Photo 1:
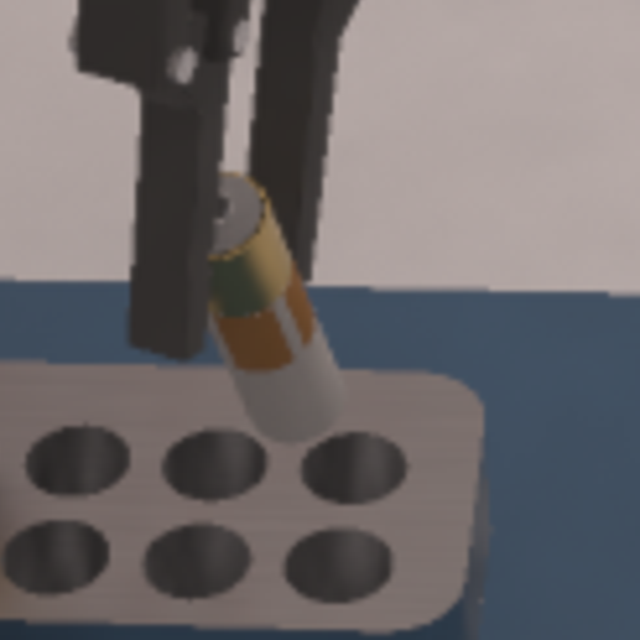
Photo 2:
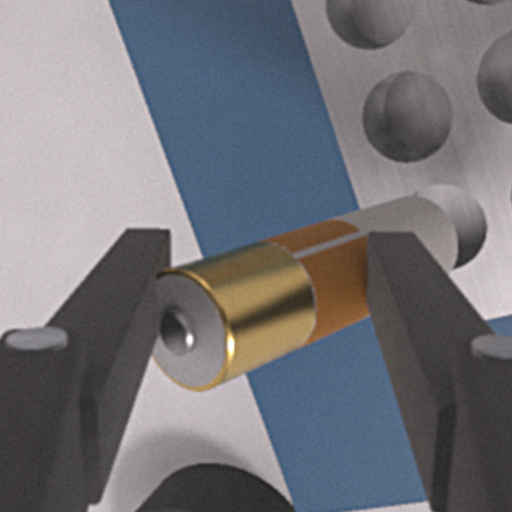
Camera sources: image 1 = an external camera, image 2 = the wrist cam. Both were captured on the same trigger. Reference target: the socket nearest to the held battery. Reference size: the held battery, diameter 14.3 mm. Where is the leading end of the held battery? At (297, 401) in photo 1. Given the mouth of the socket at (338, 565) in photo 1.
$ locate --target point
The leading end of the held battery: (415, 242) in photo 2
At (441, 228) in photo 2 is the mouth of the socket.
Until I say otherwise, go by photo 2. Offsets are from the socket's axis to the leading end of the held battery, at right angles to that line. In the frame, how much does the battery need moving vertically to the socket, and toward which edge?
4.9 mm, toward the bottom edge

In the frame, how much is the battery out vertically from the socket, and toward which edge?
4.9 mm, toward the top edge

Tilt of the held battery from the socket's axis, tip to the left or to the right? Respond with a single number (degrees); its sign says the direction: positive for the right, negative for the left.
20

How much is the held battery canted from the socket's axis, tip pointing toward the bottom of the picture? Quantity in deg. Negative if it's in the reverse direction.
0

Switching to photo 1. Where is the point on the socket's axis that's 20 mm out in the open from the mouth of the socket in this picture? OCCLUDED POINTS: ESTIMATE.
(330, 462)

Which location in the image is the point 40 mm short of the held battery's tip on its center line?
(232, 253)

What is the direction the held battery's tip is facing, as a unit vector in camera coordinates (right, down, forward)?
[0.21, 0.60, 0.77]

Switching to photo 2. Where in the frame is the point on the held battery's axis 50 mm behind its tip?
(181, 331)

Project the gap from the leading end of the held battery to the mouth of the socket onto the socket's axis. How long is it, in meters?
0.0294 m

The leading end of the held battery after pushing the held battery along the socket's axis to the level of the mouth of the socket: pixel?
(446, 202)

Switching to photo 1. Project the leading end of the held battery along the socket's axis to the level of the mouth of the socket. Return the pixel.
(310, 553)
